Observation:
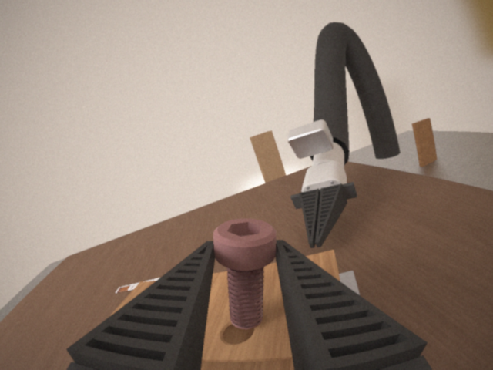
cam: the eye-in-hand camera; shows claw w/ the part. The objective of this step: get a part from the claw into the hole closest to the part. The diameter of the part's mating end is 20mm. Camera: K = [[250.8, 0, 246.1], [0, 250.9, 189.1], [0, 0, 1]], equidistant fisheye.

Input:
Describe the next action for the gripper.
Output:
Tilt the part's tail end 17° to the left and 8° away from the viewer, pivoting on its bottom. Shift the part 7.9 mm to the left and 3.6 mm toward the viewer. Then slide it straight in.
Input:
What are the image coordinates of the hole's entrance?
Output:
(238,330)
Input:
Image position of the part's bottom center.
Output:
(246,318)
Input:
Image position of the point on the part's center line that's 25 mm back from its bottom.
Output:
(245,287)
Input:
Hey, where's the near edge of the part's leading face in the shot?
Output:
(251,328)
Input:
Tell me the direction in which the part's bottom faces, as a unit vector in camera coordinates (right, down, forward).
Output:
[0.01, 0.96, 0.26]
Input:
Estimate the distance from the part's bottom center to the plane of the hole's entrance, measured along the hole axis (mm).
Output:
3.0 mm
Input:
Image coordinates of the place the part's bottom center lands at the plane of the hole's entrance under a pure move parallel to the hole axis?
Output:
(247,322)
